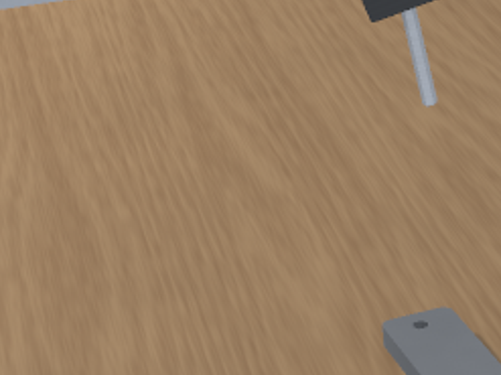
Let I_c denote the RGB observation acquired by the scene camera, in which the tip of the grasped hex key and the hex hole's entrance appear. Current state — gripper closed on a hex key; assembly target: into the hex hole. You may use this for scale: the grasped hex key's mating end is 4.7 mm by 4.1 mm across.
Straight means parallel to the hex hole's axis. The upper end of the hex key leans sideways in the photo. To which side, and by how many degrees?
Left, 8.7°
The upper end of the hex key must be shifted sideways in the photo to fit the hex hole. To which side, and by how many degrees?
Right, 8.7°
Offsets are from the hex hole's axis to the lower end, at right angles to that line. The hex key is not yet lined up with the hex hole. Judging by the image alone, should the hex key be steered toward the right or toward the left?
Toward the left
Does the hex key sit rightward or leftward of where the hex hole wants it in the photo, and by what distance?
Rightward, 7.5 mm
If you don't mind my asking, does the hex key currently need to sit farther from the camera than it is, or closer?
farther
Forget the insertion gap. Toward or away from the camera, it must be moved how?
Away from the camera
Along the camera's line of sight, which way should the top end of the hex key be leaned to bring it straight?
Away from the camera
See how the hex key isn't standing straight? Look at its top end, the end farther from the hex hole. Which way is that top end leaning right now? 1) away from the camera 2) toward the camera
2
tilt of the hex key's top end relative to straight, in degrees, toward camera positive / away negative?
+5.9°
